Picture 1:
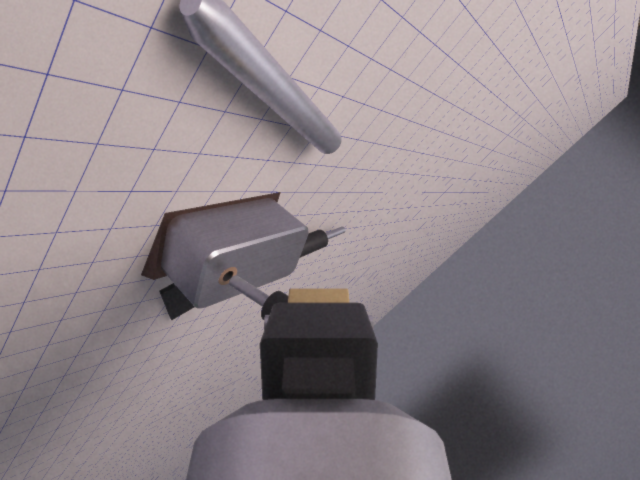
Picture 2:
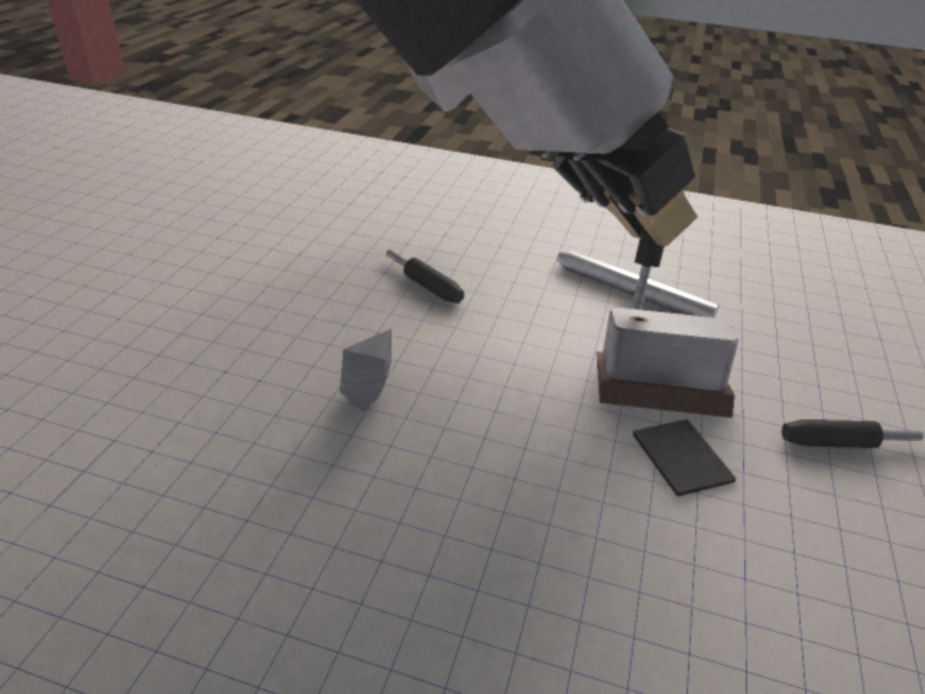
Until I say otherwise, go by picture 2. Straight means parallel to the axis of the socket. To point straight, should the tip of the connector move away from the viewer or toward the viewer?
away

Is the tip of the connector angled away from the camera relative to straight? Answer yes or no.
no

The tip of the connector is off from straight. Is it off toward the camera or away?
toward

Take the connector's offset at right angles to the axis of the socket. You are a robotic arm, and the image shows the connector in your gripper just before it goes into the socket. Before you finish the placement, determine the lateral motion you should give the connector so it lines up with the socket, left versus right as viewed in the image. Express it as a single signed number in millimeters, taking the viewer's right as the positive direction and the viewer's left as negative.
+2 mm

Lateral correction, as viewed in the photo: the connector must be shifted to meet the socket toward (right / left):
Right

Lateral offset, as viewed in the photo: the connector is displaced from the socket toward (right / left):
Left

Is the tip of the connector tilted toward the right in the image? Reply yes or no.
no

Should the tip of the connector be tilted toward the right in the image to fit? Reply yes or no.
yes

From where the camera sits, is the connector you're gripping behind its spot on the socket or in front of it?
Behind

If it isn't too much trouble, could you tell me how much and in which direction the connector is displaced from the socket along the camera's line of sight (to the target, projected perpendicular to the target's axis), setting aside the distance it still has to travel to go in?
2 mm away from the camera

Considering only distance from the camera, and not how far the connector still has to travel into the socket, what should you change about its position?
Move it closer to the camera
